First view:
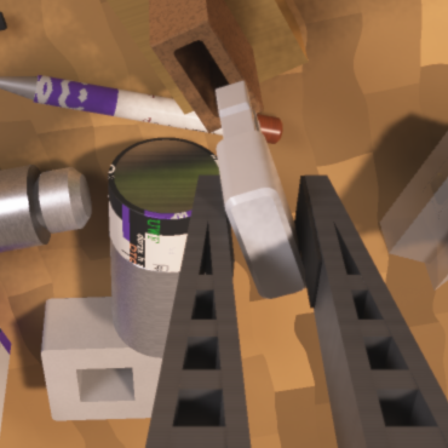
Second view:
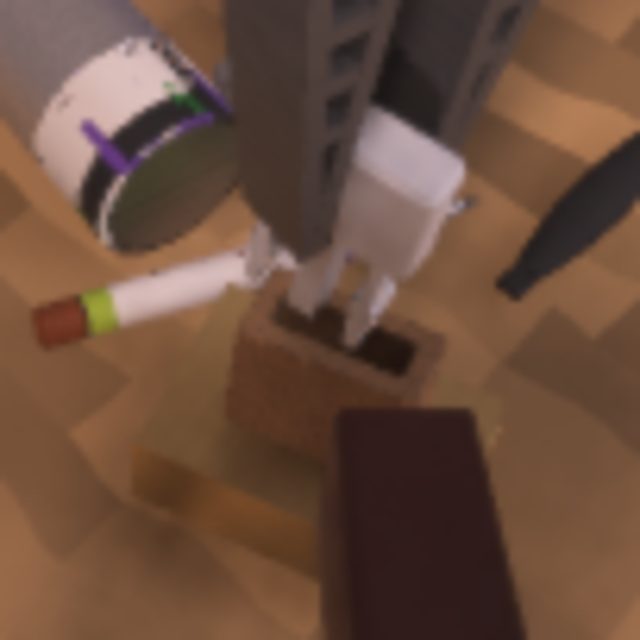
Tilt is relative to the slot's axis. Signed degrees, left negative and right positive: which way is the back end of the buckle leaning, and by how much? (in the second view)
+5°

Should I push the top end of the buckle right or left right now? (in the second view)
Left

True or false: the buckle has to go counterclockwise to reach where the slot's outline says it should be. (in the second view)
True.

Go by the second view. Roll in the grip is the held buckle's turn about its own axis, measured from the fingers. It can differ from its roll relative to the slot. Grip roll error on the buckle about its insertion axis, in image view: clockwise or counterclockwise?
counterclockwise

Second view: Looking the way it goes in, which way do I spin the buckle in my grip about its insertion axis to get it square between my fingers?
Clockwise

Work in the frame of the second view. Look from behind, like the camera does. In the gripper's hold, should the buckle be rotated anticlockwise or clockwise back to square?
It should be rotated clockwise by 20 degrees.

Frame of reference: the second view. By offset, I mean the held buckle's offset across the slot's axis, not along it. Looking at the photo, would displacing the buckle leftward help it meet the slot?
No

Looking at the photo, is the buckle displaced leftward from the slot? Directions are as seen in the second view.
Yes

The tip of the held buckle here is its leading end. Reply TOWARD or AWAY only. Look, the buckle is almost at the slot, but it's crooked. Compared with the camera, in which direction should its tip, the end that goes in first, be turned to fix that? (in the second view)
TOWARD

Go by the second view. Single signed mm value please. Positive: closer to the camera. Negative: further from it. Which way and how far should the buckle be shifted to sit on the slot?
-3.6

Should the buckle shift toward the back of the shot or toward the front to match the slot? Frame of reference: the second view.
Toward the back
